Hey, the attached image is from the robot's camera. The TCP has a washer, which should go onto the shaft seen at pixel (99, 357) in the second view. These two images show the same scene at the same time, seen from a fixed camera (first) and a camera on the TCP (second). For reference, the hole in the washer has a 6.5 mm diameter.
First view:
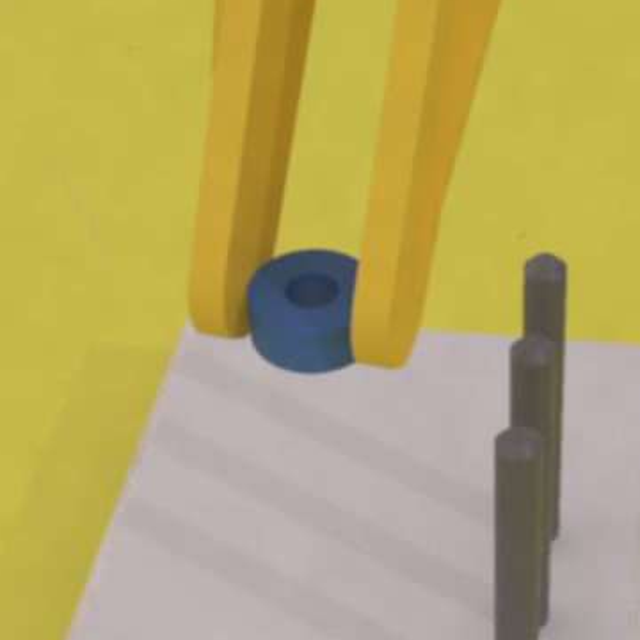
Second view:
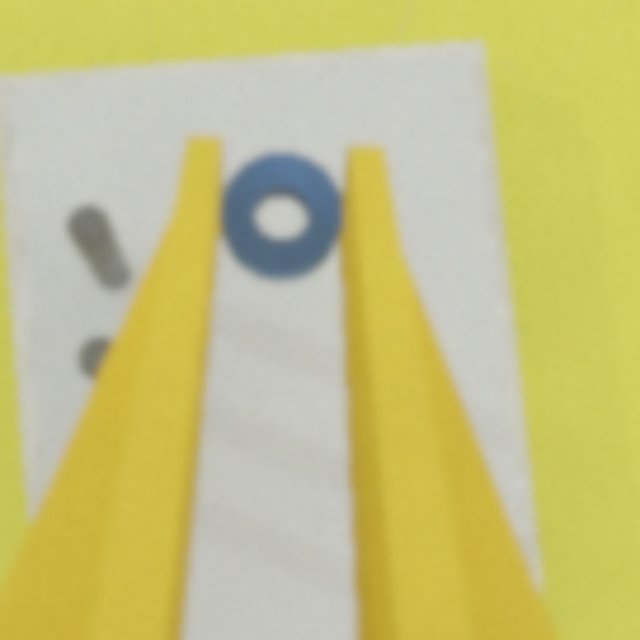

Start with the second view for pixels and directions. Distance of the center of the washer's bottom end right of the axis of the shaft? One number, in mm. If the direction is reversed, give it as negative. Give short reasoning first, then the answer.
Leading end at (280, 223), shaft at (99, 357)
Gap along the axis ≈ 11.0 mm
Pushed straight on, it lands at (276, 236)
Its miss has a component of 176.4 px right
Scale that way ≈ 7.45 px/mm
Offset = 176.4 / 7.45 = 23.7 mm
Final answer: 23.7

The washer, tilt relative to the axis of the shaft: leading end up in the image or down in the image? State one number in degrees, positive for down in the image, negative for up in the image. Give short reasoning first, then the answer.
Leading end at (280, 223)
10 mm back along its center line: (282, 206)
If it were straight, that would be at (284, 209)
The difference has a component of 3.4 px up in the image
At about 8.15 px/mm, that's 3.4 / 8.15 = 0.4 mm
Its back end leans asin(0.4 / 10) = 2° that way, so its leading end points down in the image
Final answer: 2

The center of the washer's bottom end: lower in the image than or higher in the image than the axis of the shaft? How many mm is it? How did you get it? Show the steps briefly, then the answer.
Leading end at (280, 223), shaft at (99, 357)
Gap along the axis ≈ 11.0 mm
Pushed straight on, it lands at (276, 236)
Its miss has a component of 123.4 px up in the image
Scale that way ≈ 7.42 px/mm
Offset = 123.4 / 7.42 = 16.6 mm
Final answer: Higher, 16.6 mm

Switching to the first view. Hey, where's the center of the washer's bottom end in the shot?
(314, 332)

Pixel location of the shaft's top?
(532, 343)

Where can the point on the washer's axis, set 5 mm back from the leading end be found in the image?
(312, 300)

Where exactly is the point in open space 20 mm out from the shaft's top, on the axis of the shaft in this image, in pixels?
(534, 216)

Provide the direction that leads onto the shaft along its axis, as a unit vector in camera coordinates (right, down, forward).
[0.00, 0.75, 0.66]

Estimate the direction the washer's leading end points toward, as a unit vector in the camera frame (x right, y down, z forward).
[-0.01, 0.72, 0.69]

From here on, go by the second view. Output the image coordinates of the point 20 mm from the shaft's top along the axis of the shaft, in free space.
(86, 345)

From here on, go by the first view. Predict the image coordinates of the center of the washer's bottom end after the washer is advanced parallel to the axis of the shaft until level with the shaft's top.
(320, 400)

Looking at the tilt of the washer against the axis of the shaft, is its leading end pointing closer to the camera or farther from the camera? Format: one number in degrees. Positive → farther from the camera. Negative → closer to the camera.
3

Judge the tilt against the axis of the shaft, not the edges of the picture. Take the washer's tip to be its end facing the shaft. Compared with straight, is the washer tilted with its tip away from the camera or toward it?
It's tilted with its tip away from the camera.

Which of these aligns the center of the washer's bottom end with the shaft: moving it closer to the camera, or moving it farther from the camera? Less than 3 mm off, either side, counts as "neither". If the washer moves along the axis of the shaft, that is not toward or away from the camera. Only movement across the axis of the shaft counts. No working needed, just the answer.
Farther
